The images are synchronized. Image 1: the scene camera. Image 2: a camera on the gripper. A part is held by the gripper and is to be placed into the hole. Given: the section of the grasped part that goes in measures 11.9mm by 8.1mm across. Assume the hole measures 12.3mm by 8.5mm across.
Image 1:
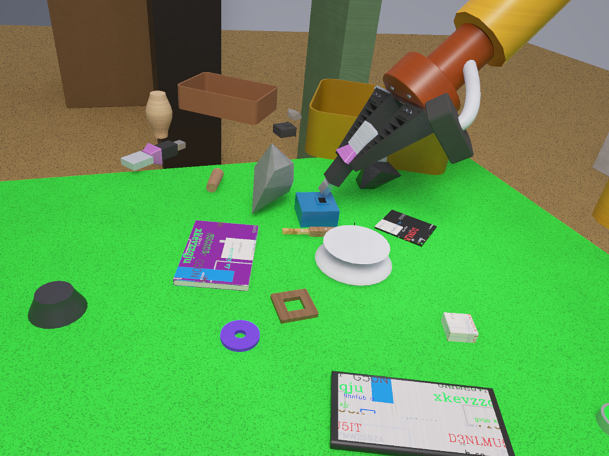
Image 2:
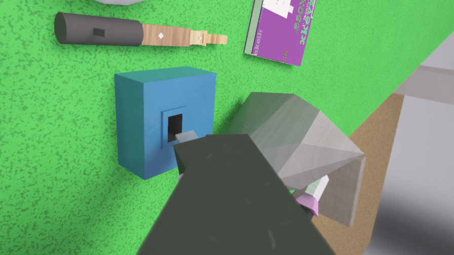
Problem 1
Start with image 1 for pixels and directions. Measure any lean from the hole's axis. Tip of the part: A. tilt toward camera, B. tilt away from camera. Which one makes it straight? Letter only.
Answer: B
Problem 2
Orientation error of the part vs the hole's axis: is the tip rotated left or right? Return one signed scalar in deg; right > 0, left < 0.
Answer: -29
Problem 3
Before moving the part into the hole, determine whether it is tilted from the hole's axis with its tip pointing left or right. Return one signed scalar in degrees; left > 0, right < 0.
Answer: 29
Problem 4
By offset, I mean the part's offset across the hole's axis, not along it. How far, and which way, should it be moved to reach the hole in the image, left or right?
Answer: 1.4 mm right
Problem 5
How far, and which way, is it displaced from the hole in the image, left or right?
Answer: 1.4 mm left
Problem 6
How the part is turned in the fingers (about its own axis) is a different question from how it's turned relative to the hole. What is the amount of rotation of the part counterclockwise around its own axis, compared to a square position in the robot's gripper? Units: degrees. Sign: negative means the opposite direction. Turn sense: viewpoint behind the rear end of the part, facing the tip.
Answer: 4
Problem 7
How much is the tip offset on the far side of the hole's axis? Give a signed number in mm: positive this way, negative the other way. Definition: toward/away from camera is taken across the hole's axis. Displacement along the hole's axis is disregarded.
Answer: 5.1
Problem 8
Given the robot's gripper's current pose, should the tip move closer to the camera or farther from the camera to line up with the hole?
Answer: Closer
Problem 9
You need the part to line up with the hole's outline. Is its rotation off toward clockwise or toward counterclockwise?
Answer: It's off toward counterclockwise.
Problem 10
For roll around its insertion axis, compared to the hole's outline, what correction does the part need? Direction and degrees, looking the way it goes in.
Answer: Clockwise 11°
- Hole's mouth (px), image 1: (322, 200)
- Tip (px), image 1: (322, 192)
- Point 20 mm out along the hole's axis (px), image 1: (324, 184)
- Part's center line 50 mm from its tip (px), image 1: (348, 158)
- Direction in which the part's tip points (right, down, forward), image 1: [-0.57, 0.71, 0.40]
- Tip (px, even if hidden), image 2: (186, 143)
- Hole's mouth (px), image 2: (175, 127)
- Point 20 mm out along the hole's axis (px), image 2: (206, 141)
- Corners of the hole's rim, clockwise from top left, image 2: (167, 116), (182, 113), (181, 138), (167, 142)
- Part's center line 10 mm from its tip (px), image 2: (191, 152)
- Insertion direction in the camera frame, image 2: [-0.76, -0.28, 0.59]
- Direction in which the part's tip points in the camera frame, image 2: [-0.34, -0.32, 0.88]
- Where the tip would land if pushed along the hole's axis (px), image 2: (174, 138)
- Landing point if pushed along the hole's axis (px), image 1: (321, 197)
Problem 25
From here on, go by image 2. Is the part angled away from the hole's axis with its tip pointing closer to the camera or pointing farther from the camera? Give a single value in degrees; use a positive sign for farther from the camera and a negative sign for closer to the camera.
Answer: 27
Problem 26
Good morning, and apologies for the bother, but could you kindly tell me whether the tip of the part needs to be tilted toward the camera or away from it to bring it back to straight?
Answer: Toward
